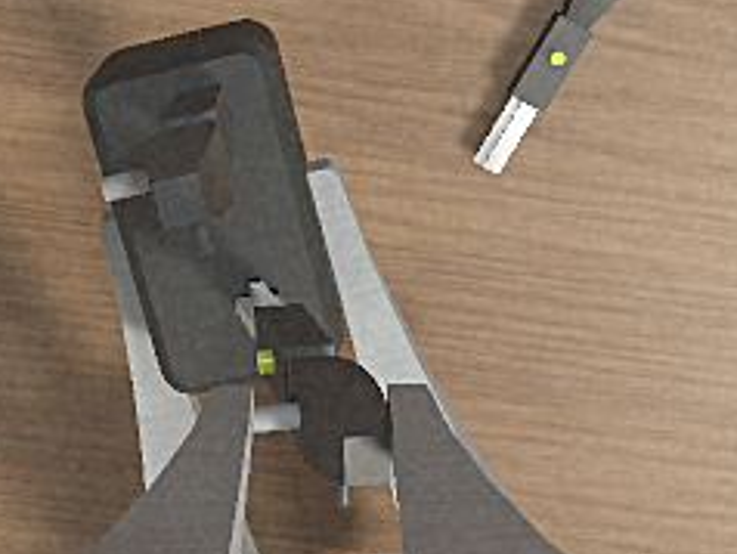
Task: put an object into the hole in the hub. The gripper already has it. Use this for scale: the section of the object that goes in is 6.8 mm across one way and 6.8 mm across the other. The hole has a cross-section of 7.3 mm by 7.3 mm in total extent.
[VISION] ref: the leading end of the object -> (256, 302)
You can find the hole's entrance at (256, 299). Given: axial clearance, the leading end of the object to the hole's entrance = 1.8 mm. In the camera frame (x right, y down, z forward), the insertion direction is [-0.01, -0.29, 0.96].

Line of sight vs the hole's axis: 18°
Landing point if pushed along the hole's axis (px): (256, 299)
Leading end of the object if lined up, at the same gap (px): (256, 302)

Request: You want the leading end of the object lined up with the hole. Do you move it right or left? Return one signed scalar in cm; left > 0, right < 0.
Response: 0.0

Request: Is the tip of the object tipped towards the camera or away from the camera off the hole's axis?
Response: Away

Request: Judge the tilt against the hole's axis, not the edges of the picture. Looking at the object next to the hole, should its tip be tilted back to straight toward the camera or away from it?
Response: Its tip should be tilted back toward the camera.

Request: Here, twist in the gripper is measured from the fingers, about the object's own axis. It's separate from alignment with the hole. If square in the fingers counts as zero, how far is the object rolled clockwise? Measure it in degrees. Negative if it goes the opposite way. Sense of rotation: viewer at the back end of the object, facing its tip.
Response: 0

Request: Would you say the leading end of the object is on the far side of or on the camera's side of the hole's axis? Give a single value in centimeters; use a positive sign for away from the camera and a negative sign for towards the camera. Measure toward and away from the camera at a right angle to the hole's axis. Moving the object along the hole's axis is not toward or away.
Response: 0.0

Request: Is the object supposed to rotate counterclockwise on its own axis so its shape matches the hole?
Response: Yes

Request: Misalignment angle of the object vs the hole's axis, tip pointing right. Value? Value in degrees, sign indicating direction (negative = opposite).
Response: -12

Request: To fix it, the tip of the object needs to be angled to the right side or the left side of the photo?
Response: It needs to be angled to the right side.
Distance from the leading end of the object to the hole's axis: 0.0 cm
